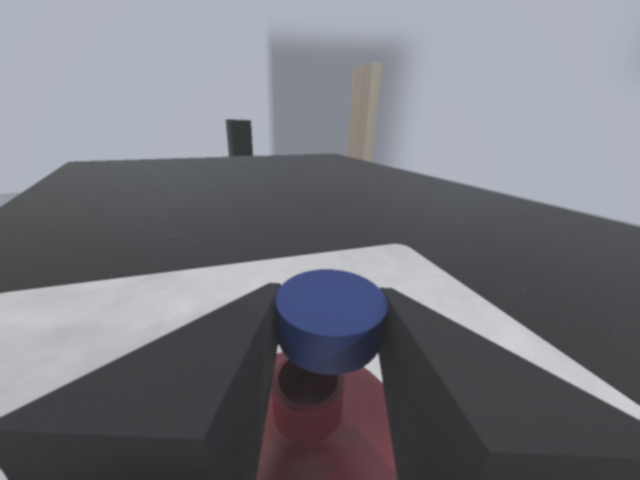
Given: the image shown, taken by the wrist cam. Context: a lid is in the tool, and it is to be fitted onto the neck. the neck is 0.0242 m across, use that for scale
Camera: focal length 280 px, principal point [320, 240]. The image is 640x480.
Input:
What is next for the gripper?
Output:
Shift the lid 5.8 mm left and 1.3 mm farther from the camera. Then slide it straight on.
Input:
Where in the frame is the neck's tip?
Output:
[308, 376]
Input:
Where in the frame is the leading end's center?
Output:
[328, 331]
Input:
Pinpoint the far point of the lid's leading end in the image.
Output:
[329, 300]
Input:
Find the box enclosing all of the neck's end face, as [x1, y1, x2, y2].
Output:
[272, 349, 343, 410]
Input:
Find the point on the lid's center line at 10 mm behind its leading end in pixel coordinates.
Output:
[330, 304]
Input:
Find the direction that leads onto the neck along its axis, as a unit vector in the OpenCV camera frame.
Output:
[-0.04, 0.91, 0.41]
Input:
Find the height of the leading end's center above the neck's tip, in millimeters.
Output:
20.5 mm
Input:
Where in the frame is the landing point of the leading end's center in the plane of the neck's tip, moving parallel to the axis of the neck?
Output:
[325, 380]
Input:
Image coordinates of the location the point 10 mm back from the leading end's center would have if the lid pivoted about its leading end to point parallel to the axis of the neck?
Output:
[330, 304]
